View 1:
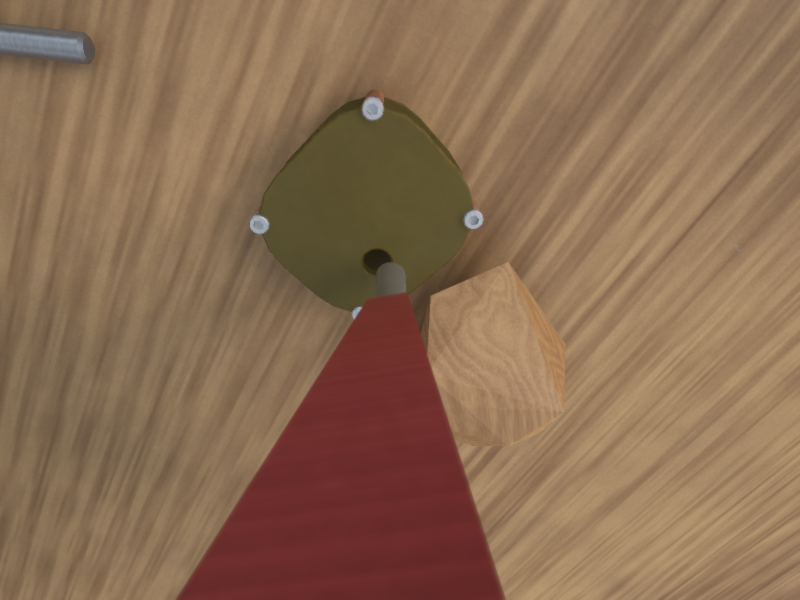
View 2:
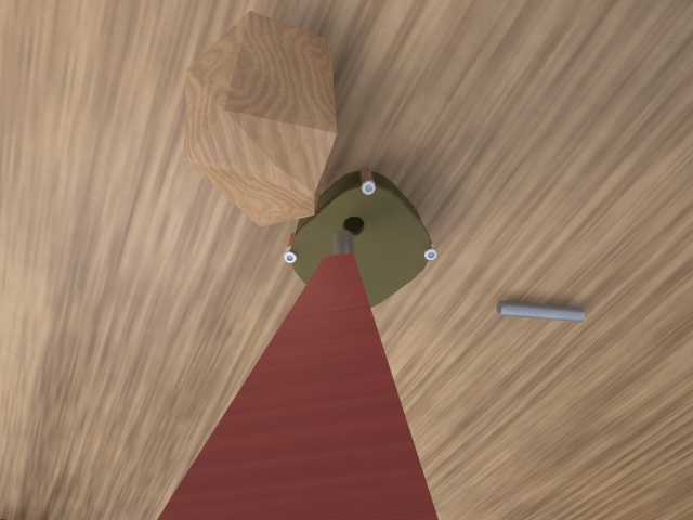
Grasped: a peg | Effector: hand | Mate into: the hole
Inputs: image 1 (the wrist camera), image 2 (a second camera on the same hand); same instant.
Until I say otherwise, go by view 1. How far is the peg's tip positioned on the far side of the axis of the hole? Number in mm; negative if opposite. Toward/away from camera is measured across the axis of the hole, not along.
-1.1
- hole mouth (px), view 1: [376, 263]
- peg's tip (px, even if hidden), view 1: [390, 274]
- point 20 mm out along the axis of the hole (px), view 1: [374, 296]
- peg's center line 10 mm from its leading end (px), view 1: [390, 291]
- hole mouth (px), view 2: [354, 226]
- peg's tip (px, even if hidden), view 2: [344, 238]
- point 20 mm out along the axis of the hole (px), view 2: [355, 249]
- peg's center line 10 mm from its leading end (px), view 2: [344, 250]
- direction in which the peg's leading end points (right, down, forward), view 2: [0.00, -0.48, 0.88]
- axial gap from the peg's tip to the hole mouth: 8.9 mm
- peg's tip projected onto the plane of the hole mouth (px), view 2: [344, 228]
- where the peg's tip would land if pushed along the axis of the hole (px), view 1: [390, 260]

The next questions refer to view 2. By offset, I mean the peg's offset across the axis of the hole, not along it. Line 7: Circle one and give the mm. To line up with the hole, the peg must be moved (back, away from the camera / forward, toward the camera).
Forward, toward the camera, 0.8 mm
